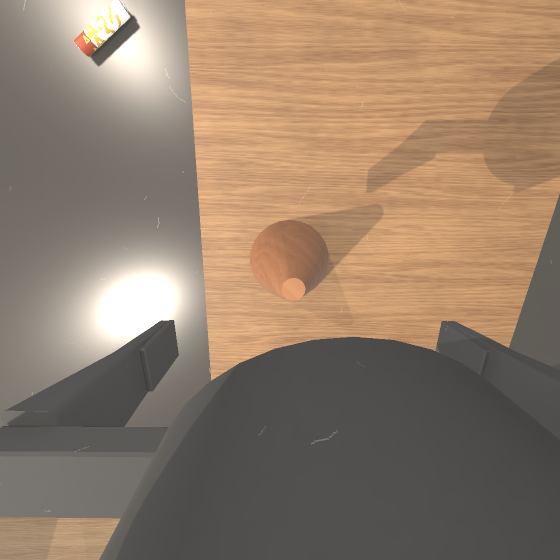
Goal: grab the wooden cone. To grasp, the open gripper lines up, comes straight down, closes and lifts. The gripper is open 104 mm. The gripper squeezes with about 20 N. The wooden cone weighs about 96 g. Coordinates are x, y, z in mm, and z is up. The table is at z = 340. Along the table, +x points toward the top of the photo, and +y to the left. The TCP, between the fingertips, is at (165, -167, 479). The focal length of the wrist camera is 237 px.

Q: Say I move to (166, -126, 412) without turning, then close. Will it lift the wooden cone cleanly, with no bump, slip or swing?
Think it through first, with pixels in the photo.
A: Open fingertips: (158, 283) and (313, 284)
Their height above the table: 72 mm
Way in: clear.
The fingers overlap it by 15 mm from their tips.
Width at the pads: 24 mm
Once gripped, the pads press on it about 20° from head-on.
Weight: about 96 g
Center of mass: (290, 266), 1 mm horizontally from the middle of where it's gripped
The pads can hold that.
Answer: Yes

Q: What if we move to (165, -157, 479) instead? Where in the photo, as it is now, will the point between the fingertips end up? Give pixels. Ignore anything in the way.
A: (280, 338)

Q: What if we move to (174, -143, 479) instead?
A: (245, 315)
